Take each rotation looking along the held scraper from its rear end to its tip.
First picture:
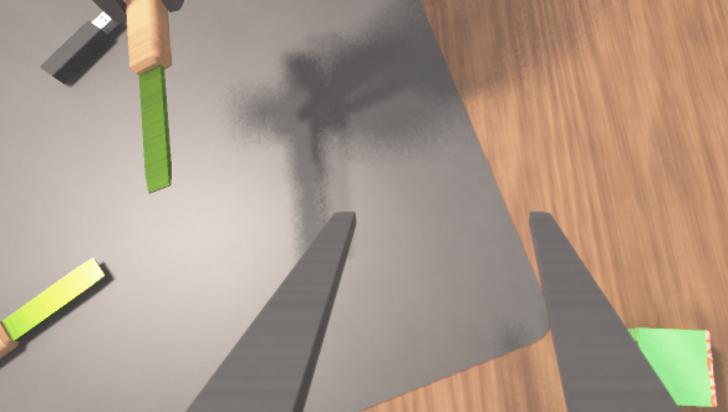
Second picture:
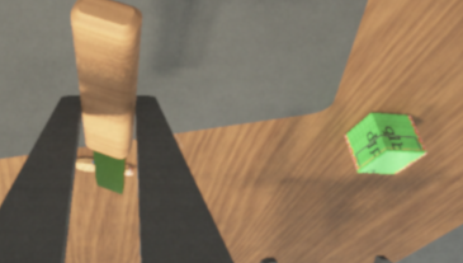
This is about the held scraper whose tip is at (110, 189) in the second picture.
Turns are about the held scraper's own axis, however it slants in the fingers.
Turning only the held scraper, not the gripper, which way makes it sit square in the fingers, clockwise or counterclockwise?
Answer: Counterclockwise
